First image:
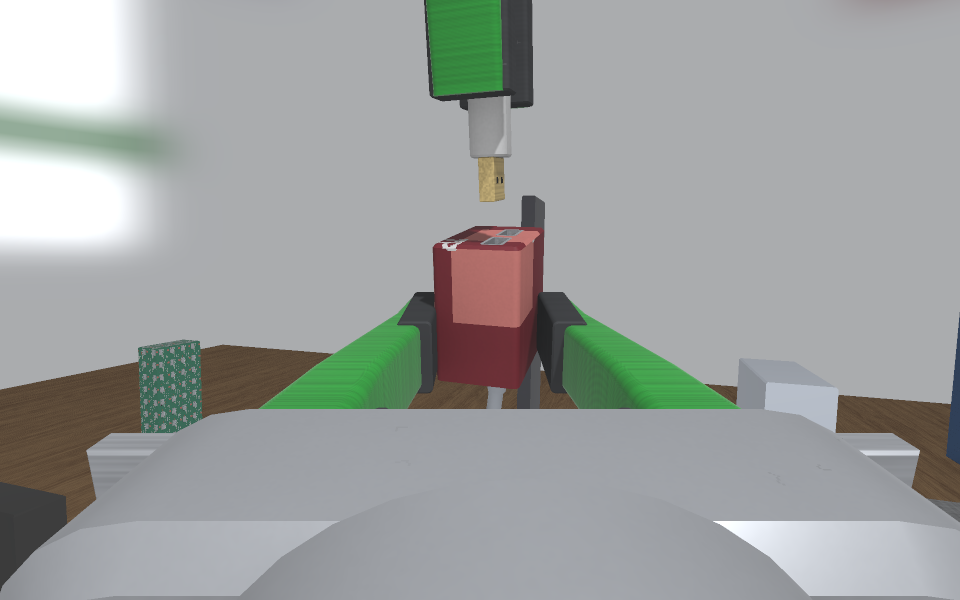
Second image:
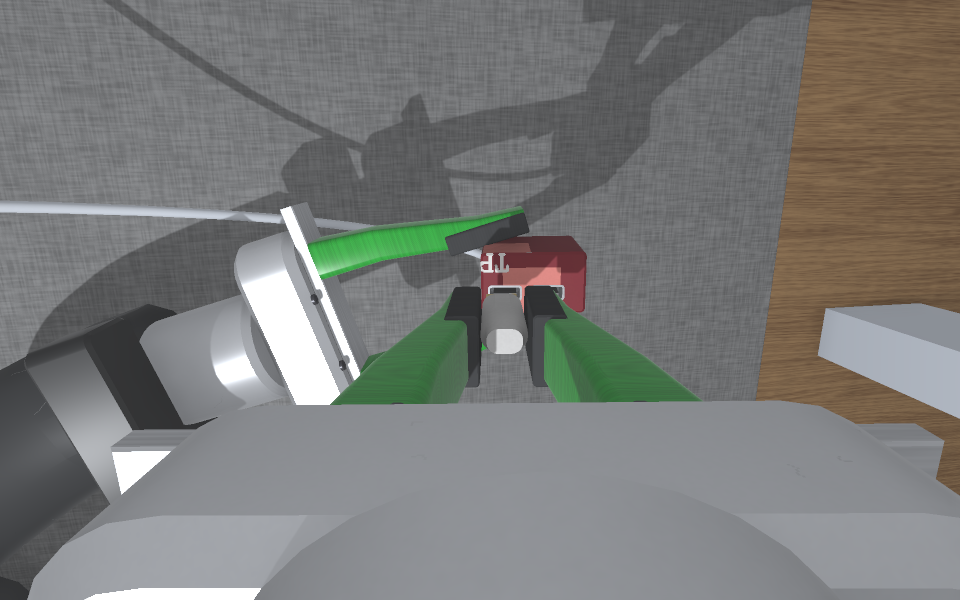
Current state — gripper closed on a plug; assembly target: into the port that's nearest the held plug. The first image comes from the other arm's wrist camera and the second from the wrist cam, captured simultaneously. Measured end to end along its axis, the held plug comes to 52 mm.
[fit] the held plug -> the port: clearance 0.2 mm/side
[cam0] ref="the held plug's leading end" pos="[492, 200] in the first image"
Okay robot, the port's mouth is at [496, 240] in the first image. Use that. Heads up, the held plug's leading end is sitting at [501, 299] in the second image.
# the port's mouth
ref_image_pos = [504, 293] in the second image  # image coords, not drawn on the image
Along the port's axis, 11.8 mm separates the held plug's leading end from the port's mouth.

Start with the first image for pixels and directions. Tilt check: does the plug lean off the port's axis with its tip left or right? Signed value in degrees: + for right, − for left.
2
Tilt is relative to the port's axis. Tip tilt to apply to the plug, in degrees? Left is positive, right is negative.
+2°
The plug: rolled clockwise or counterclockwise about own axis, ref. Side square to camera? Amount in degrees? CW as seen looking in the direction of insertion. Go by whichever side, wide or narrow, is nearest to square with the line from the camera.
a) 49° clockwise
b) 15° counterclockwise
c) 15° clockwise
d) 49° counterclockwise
c
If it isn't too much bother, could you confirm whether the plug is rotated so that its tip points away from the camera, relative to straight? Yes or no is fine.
No
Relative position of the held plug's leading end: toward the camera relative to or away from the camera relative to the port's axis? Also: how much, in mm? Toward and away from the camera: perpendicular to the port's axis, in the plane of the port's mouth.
toward, 1 mm
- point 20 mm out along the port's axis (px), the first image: [496, 171]
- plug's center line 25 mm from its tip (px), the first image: [489, 108]
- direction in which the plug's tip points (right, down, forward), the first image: [0.04, 0.97, 0.24]
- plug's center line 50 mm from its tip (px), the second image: [504, 339]
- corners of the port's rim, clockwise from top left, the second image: [490, 287], [519, 287], [519, 298], [490, 299]
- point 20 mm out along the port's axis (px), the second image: [505, 307]
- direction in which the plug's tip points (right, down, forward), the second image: [0.02, -0.25, 0.97]
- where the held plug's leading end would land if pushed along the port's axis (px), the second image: [501, 291]
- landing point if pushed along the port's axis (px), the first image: [492, 241]
